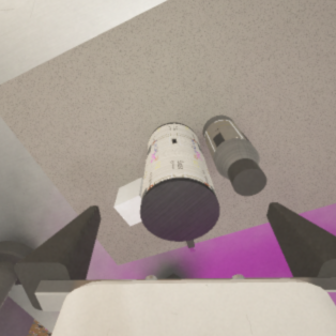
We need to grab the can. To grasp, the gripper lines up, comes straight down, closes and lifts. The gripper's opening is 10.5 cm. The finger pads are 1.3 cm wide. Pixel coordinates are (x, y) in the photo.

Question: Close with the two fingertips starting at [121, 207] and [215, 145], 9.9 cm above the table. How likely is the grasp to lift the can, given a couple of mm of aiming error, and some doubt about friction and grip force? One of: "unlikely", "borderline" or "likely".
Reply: borderline
